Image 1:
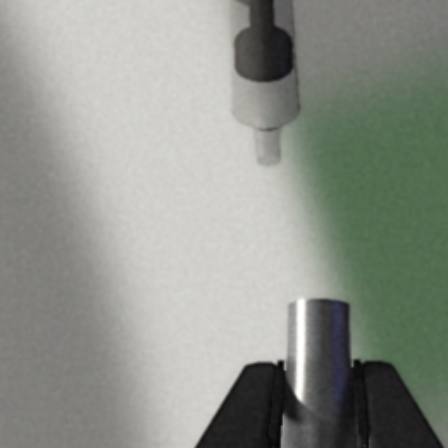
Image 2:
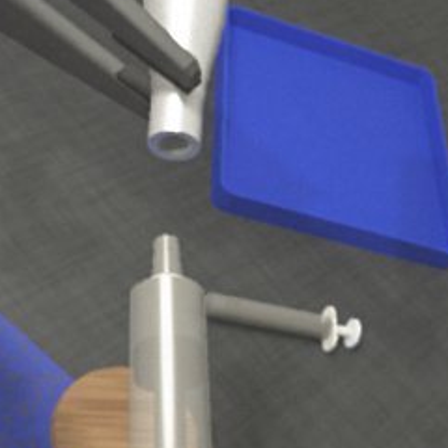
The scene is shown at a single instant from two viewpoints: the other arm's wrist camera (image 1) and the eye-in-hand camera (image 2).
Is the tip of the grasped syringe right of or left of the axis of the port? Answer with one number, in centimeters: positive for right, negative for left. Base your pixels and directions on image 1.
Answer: -1.0

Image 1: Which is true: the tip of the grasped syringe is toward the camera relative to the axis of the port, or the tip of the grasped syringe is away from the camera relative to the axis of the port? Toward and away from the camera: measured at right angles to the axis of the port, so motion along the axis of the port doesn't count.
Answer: away

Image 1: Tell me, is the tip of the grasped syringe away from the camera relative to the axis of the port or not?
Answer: yes

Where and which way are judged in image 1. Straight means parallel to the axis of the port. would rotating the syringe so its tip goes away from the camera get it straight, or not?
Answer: yes

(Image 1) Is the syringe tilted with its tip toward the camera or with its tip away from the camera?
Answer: It's tilted 5° with its tip toward the camera.

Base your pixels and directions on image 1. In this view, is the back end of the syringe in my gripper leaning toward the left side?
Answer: Yes

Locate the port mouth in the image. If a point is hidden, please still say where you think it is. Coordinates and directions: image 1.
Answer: (318, 305)

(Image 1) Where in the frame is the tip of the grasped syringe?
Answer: (268, 161)

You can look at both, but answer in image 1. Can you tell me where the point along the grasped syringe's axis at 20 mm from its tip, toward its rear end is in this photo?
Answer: (264, 76)

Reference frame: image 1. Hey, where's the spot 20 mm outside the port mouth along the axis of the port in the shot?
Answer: (318, 201)

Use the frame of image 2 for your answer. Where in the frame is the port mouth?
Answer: (173, 145)

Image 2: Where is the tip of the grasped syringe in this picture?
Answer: (166, 241)

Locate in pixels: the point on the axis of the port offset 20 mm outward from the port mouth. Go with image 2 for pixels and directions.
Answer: (167, 226)

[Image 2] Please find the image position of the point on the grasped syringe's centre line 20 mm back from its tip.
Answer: (168, 335)

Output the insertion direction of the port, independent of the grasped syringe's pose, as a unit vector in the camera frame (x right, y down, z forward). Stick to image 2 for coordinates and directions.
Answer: [0.05, -0.91, 0.42]

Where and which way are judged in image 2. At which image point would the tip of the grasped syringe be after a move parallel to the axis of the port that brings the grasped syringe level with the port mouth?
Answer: (176, 119)

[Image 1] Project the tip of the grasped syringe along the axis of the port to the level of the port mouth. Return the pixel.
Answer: (264, 307)

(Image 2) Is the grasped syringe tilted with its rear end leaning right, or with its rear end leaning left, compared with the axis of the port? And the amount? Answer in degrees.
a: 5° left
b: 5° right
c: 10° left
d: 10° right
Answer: b

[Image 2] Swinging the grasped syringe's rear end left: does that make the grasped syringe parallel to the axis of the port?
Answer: yes
